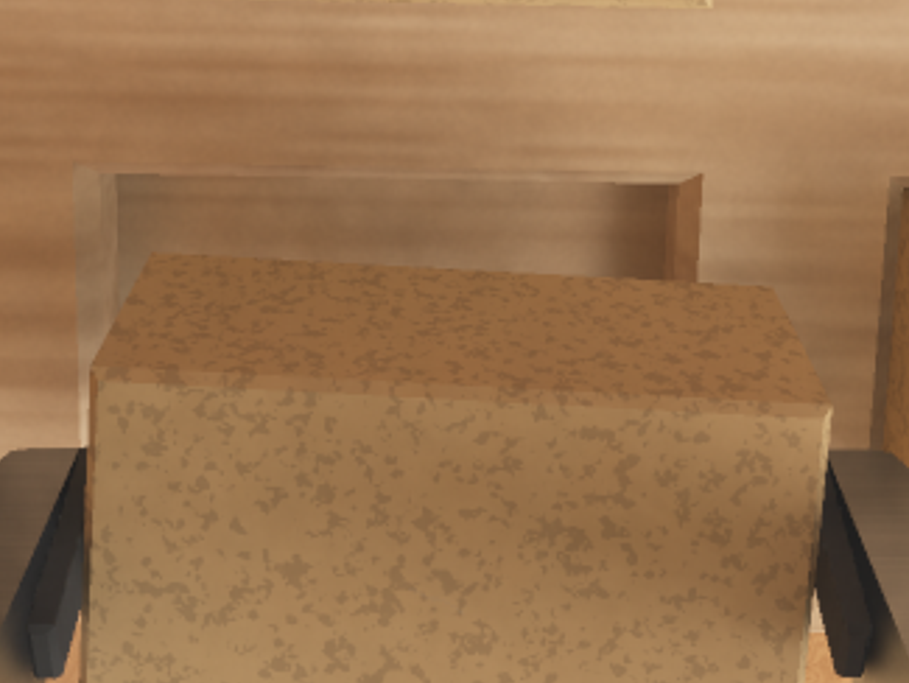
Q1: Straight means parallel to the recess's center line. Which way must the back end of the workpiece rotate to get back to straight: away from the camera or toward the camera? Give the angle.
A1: Away from the camera, 3°

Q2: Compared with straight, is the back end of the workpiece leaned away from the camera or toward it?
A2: Toward the camera

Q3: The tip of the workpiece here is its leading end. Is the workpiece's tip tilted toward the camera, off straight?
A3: No.

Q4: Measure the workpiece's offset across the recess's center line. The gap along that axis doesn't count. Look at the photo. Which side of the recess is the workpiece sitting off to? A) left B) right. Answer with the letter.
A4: B

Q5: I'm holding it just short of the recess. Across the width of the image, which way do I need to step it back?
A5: To the left.

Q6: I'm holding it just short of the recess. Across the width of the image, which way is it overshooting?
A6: To the right.

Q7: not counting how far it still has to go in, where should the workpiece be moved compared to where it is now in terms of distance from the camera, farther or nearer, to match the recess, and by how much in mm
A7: nearer, 2.4 mm

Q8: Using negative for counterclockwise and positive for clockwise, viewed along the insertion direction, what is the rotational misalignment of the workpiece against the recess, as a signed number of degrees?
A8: +3°

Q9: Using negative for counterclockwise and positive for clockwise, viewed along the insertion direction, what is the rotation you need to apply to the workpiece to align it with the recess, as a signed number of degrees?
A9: -3°

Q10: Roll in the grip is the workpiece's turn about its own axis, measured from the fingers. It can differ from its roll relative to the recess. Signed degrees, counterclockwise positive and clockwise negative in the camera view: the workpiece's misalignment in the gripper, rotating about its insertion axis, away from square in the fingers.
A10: -3°

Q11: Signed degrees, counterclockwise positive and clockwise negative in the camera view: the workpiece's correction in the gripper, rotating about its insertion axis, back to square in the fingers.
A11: 3°

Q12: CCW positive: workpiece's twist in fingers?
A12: -3°
